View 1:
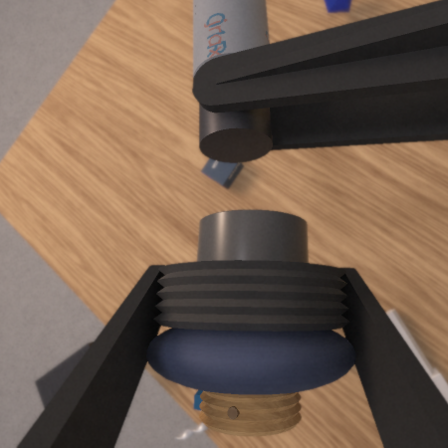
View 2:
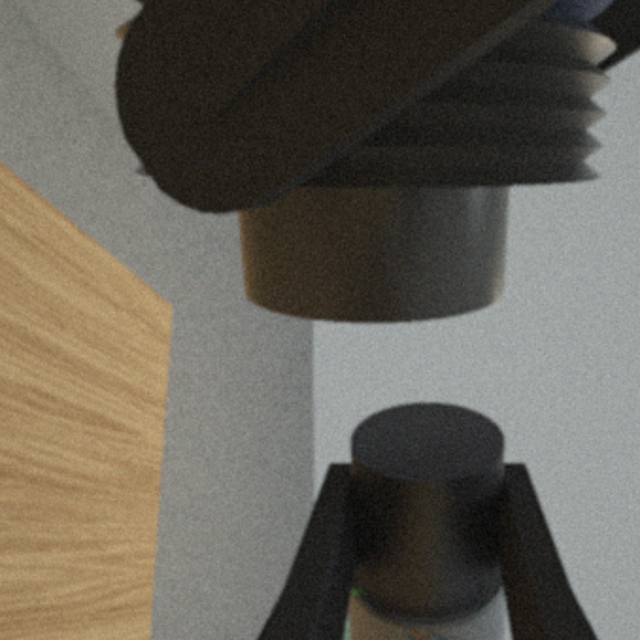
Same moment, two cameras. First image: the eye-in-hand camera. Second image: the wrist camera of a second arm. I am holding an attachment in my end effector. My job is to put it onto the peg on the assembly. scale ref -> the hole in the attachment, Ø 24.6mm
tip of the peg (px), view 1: (236,147)
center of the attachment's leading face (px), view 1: (253,224)
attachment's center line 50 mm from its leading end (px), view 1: (250,400)
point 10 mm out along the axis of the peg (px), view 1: (237,175)
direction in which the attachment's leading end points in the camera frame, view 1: [0.01, -0.95, 0.30]
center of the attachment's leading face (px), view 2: (376,288)
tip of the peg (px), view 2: (427,437)
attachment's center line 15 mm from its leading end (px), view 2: (374,172)
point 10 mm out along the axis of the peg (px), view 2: (427,379)
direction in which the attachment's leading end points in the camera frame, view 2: [-0.01, 0.94, 0.35]
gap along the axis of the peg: 24.8 mm
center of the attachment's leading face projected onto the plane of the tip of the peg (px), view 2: (381,445)
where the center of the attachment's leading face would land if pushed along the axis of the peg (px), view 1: (249,154)
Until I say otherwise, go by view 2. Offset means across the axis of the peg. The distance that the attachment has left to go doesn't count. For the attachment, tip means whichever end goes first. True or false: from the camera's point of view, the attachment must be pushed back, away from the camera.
True
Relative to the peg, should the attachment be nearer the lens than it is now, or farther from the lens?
Farther
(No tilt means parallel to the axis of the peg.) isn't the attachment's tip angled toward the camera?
yes
